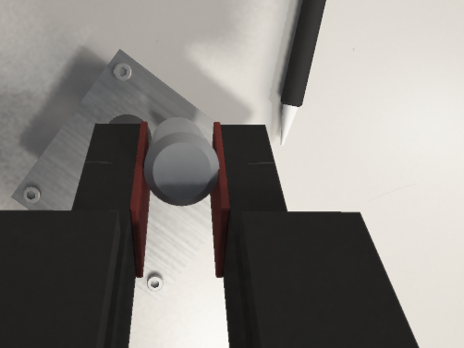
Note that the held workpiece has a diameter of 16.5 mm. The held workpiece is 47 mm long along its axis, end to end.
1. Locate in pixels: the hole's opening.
(127, 138)

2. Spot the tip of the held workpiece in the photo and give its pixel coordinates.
(177, 142)

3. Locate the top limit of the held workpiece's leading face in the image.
(177, 122)

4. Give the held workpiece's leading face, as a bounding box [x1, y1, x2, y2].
[158, 122, 196, 161]

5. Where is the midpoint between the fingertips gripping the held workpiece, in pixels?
(180, 155)

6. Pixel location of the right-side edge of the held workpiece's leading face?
(196, 142)

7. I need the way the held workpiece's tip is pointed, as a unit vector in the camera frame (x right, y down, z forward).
[-0.04, -0.13, 0.99]

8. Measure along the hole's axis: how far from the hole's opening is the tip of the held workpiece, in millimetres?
Hard to tell when looking along the axis: roughly 0 to 17 mm. A look from the side would help.

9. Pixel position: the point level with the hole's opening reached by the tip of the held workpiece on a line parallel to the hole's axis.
(177, 138)

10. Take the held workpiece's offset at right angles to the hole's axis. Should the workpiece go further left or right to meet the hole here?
left

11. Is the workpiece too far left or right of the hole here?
right

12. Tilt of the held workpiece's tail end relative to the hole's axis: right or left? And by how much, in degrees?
1.8° right

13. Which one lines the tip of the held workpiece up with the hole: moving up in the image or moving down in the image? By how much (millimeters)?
0.1 mm down
